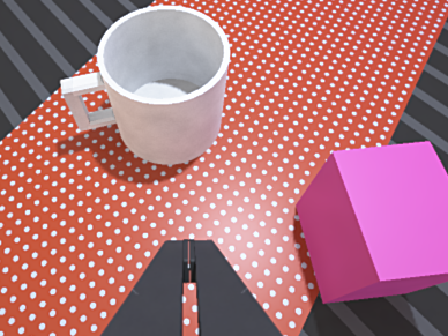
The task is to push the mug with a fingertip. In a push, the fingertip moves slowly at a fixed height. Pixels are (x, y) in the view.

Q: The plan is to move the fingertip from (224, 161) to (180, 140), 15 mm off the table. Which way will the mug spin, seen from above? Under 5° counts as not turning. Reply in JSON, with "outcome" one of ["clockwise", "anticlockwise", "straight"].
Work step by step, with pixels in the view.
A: In the view, it goes mostly left.
The center of mass is at (160, 95). Projected to the push's height, it's at (161, 110).
The push's line passes below the center of mass.
Pushing left, below the center of mass, turns it clockwise.
Answer: {"outcome": "clockwise"}
